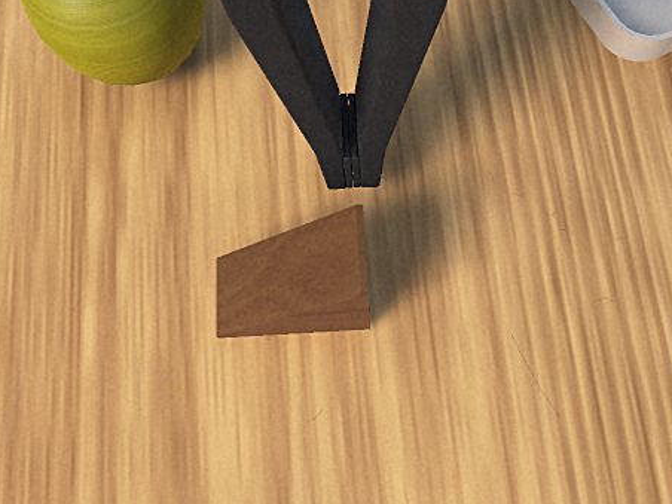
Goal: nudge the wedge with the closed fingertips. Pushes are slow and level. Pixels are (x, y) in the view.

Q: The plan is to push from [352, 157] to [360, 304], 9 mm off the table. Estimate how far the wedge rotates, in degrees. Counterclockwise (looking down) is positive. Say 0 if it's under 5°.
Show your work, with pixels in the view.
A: In the view, it goes mostly down.
The center of mass is at [310, 281]. Projected to the push's height, it's at [311, 285].
The push's line passes right of the center of mass.
Pushing down, right of the center of mass, turns it clockwise.
Answer: -53
